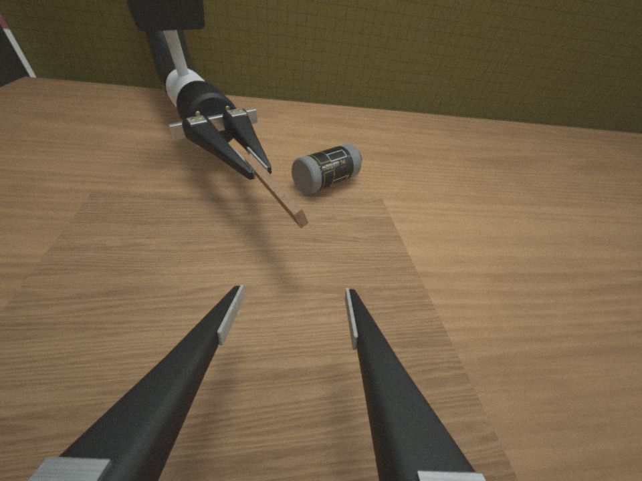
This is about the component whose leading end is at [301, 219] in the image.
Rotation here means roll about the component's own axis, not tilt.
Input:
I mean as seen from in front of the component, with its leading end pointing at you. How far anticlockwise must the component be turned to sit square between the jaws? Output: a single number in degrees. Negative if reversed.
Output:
-19.7
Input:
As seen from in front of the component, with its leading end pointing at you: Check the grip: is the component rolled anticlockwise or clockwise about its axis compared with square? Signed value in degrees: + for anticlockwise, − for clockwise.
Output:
19.7
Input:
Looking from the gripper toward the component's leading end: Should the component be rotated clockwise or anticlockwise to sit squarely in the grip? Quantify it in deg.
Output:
anticlockwise, 19.7 degrees
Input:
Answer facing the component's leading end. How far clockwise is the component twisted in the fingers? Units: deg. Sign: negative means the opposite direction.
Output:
-19.7
